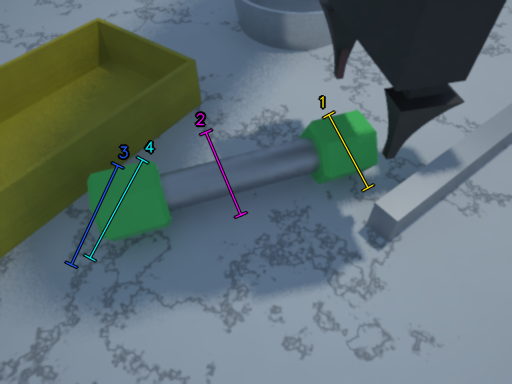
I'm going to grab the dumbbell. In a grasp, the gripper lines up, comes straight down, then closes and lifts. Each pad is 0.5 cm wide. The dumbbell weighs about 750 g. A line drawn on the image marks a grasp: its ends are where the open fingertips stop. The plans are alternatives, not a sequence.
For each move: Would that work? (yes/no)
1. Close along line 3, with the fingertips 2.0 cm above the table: no
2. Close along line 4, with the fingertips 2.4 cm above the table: no
